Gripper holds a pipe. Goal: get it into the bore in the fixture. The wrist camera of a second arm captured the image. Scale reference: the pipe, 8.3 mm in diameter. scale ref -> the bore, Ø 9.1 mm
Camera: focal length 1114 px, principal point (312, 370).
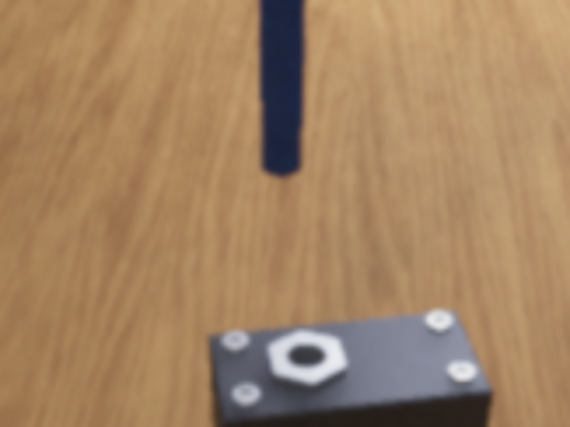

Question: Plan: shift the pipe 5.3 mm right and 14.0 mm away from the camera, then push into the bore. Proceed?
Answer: No. That move goes the wrong way. Swing the pipe's rear end 9.0 deg away from the camera, pivoting on its lower end. Move the pipe 5.3 mm right and 14.0 mm towards the camera. Then push it straight in.
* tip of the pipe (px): (281, 164)
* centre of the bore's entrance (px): (306, 355)
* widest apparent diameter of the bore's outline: 43 px
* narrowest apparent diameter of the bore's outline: 27 px
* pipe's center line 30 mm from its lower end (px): (282, 27)
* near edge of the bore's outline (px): (306, 369)
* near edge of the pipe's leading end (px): (280, 177)
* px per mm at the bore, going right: 4.8
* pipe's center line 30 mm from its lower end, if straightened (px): (280, 15)
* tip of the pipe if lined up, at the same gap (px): (308, 201)
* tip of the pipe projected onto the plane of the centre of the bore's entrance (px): (282, 315)
